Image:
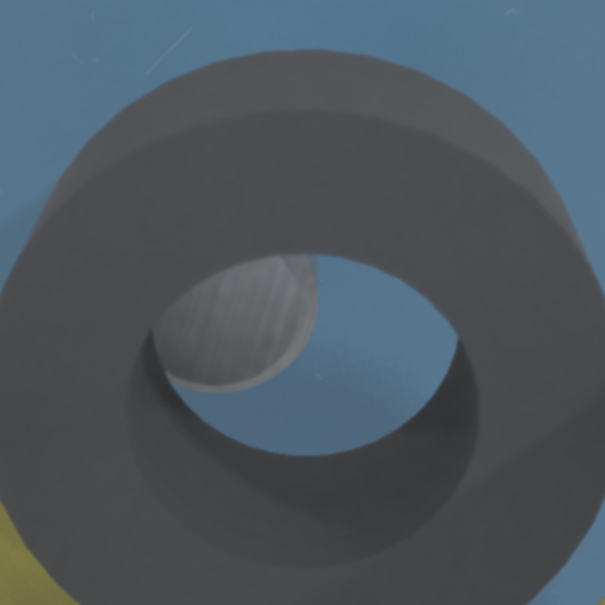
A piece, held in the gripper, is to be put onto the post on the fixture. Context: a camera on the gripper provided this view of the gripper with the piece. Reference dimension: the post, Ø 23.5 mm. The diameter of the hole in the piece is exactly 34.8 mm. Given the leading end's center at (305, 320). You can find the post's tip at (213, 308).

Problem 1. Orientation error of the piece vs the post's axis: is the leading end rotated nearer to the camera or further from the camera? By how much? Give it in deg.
Nearer, 1 deg
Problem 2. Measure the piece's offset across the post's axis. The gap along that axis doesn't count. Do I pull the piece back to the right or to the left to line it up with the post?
left
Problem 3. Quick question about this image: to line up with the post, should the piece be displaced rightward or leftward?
It should be displaced leftward.
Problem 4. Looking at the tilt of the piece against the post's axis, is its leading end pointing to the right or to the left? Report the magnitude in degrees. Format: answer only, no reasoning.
Right, 1 deg
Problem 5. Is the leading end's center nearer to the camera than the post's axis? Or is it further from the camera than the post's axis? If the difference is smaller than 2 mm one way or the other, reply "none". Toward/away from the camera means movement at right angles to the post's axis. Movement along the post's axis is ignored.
none
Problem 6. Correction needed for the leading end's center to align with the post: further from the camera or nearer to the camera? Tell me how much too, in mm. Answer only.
Nearer, 0.4 mm
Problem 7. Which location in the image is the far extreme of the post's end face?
(208, 385)
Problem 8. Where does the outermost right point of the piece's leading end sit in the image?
(583, 341)
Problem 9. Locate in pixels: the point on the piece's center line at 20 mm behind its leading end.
(303, 409)
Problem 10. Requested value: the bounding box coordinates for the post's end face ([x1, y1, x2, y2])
[128, 228, 299, 385]
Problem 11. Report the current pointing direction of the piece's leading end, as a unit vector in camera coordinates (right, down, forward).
[-0.01, -0.31, 0.95]
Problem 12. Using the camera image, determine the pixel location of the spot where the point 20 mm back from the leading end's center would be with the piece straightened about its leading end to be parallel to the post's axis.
(305, 407)
